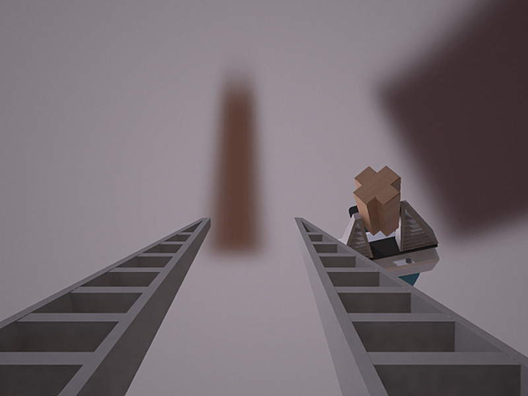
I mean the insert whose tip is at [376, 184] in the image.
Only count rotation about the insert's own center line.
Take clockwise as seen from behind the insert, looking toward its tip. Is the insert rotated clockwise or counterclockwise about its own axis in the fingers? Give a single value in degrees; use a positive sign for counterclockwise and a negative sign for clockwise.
-26
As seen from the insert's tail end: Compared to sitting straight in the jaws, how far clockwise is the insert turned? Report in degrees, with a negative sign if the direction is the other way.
26
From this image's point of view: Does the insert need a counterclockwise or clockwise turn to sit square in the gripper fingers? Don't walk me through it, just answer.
Clockwise
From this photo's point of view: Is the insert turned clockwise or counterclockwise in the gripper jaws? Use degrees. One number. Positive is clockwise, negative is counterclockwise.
-26
